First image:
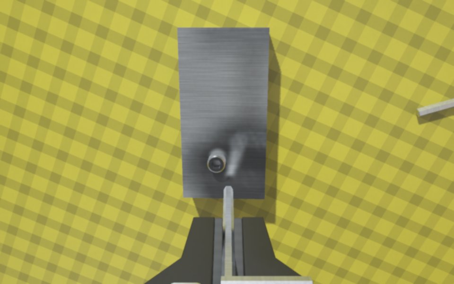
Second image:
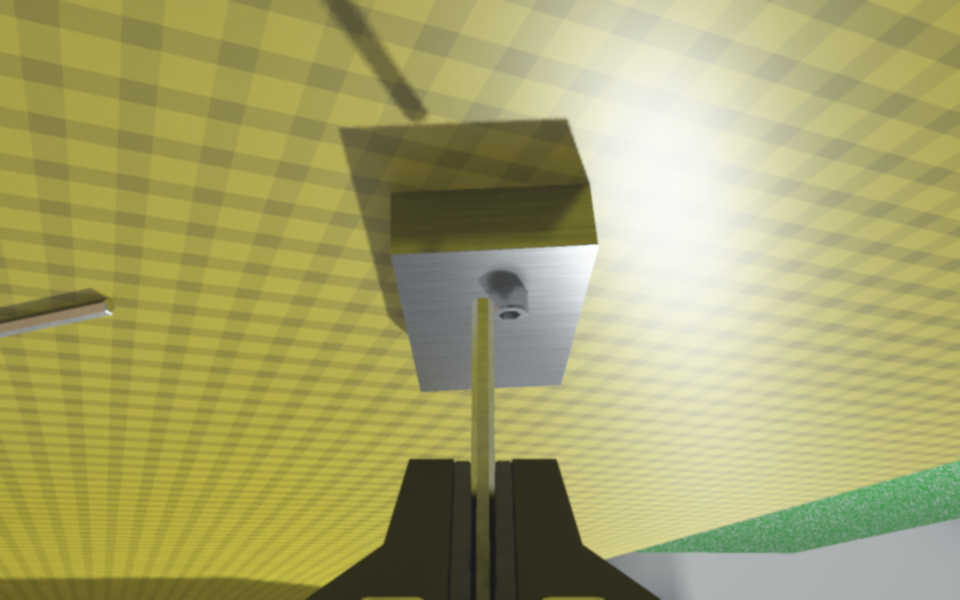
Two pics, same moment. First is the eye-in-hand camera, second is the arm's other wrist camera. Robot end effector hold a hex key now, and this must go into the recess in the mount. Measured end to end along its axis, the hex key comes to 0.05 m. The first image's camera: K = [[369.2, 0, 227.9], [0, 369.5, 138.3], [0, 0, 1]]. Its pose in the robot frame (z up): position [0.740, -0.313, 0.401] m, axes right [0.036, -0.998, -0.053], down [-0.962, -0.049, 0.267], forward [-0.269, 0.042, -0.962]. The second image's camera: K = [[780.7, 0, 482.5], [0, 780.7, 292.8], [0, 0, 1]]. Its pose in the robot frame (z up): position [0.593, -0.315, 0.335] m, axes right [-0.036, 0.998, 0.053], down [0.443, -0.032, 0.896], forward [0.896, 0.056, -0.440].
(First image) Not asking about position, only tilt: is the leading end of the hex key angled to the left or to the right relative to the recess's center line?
left

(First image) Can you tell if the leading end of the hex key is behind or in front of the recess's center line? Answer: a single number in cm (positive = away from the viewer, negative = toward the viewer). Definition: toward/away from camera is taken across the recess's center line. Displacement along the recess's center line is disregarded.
0.73
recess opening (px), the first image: (216, 164)
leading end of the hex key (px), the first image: (228, 189)
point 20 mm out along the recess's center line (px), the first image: (210, 188)
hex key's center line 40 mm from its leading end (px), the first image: (228, 259)
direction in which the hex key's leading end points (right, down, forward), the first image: [0.00, -0.27, 0.96]
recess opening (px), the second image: (509, 315)
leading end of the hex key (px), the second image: (482, 300)
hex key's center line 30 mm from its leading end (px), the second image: (482, 520)
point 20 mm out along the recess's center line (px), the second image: (519, 446)
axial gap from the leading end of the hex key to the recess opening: 0.12 cm
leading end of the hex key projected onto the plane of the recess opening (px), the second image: (482, 292)
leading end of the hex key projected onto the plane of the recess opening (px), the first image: (228, 187)
